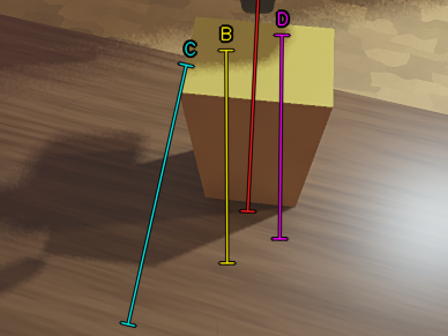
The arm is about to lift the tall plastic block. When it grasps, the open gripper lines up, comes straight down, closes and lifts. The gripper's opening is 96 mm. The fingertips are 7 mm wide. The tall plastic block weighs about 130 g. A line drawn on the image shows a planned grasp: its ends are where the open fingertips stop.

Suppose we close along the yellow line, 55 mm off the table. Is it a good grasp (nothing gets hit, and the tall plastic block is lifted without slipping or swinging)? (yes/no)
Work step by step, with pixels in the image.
Open fingertips: [226, 50] and [227, 263]
Way in: clear.
The fingers overlap it by 42 mm from their tips.
Width at the pads: 32 mm
Once gripped, the pads press on it head-on.
Weight: about 130 g
Center of mass: [255, 131], 13 mm horizontally from the middle of where it's gripped
The pads can hold that.
Answer: yes
